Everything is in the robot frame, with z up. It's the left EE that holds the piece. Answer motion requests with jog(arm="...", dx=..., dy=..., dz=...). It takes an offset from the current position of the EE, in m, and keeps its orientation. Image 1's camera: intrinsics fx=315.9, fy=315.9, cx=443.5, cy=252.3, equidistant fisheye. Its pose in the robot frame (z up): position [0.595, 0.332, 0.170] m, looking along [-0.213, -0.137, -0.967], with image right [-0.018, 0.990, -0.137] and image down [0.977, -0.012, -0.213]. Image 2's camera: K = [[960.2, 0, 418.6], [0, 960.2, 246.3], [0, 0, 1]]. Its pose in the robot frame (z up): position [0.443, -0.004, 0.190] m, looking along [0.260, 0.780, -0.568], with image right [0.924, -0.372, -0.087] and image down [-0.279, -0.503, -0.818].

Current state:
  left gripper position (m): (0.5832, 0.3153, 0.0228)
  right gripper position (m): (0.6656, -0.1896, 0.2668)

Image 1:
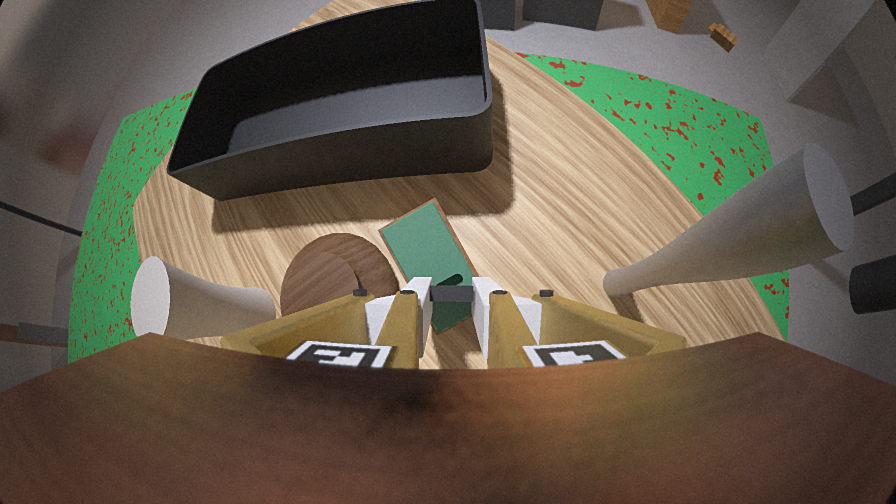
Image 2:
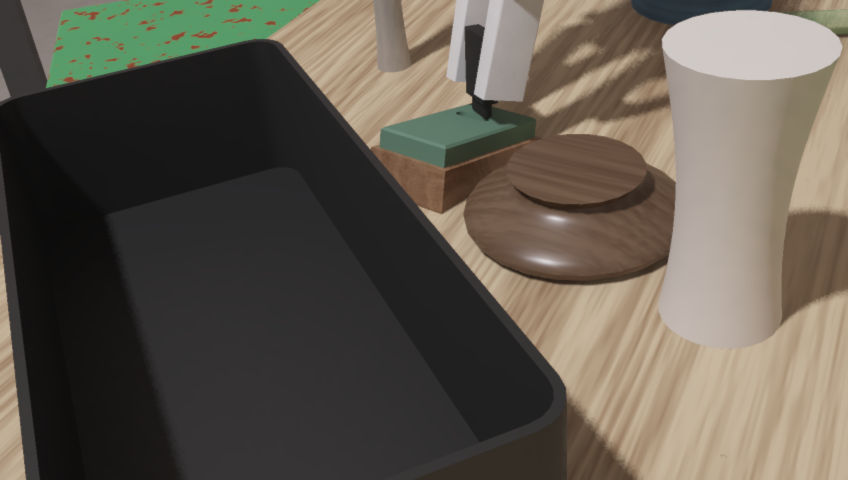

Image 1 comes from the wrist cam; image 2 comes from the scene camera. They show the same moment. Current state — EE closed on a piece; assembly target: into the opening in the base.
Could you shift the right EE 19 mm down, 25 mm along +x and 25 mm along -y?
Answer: jog(arm="right", dx=0.0250, dy=-0.0250, dz=-0.0190)
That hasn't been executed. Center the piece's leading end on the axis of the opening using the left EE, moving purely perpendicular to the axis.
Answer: jog(arm="left", dx=-0.0049, dy=-0.0022, dz=0.0014)
